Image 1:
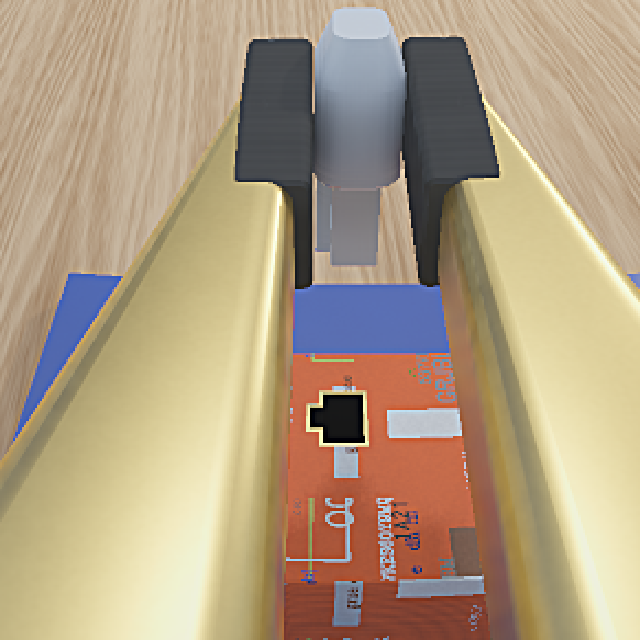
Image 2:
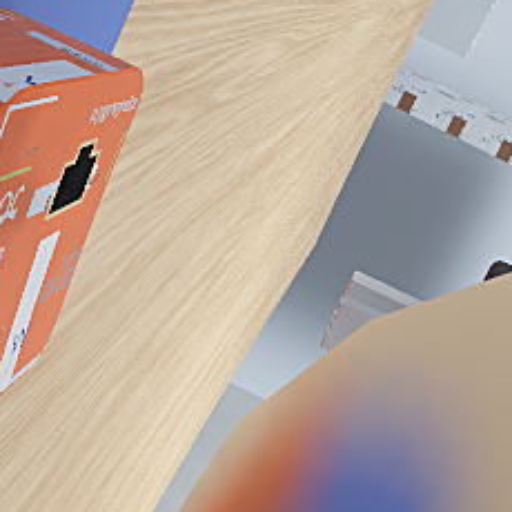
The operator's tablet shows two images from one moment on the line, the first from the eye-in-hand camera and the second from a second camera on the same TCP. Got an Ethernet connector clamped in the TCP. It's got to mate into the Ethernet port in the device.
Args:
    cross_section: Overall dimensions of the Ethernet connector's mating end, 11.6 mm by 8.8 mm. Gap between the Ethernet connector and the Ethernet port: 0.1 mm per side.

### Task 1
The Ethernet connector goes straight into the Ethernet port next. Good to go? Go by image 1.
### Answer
Yes. It's lined up and straight, so guide it straight in.
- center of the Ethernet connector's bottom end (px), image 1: [352, 242]
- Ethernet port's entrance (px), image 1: [343, 418]
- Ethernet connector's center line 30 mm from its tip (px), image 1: [359, 64]
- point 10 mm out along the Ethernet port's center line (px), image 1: [345, 378]
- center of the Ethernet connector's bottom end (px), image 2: [335, 310]
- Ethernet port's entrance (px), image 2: [73, 183]
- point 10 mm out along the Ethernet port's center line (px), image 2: [137, 214]
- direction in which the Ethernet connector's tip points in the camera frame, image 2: [-0.89, -0.43, -0.16]
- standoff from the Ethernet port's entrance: 39.4 mm
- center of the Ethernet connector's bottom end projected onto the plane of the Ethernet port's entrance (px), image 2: [72, 184]
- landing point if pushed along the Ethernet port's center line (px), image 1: [343, 418]
